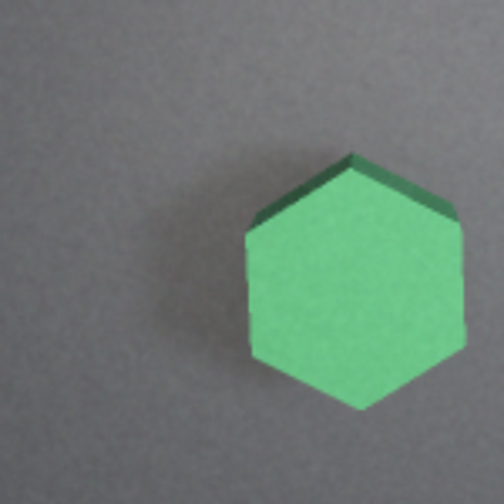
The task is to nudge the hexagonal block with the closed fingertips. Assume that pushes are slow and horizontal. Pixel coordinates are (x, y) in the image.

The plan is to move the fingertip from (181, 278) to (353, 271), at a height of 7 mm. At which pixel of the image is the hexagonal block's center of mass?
(356, 277)

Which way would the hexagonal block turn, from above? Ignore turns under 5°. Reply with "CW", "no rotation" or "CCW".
no rotation
